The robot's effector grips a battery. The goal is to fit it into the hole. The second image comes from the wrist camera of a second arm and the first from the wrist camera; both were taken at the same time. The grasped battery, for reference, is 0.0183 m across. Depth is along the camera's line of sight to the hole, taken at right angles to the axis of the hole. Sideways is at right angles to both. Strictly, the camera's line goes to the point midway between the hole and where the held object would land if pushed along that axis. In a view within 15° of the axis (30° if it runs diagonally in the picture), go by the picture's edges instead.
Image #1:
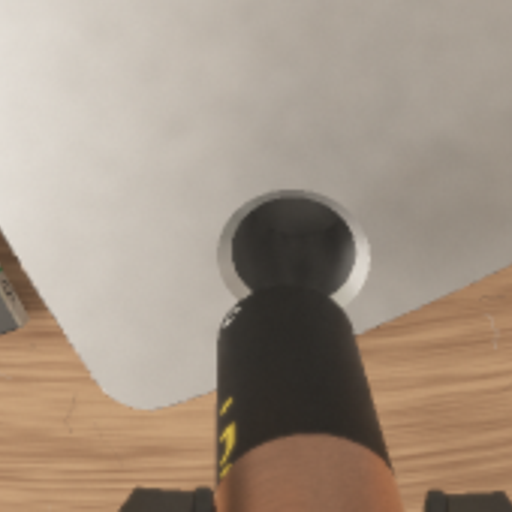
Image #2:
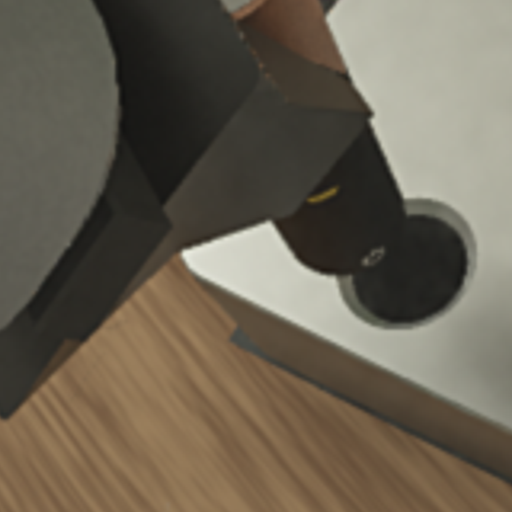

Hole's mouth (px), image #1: (293, 258)
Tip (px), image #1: (286, 343)
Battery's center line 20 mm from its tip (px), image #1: (295, 418)
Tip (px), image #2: (344, 219)
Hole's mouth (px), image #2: (406, 262)
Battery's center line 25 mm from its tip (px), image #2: (299, 136)
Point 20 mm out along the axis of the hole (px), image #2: (367, 200)
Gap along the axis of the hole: 18.9 mm
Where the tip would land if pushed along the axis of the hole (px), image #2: (382, 276)
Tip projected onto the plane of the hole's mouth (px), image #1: (291, 282)
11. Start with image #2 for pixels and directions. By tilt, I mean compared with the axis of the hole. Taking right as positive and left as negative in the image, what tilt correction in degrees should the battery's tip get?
3°
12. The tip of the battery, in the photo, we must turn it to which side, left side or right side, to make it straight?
right
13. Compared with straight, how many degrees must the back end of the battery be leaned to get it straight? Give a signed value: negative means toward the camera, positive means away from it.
+5°
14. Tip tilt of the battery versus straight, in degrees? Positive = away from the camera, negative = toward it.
+5°
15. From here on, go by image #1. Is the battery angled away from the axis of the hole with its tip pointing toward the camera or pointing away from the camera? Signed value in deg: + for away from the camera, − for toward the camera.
3
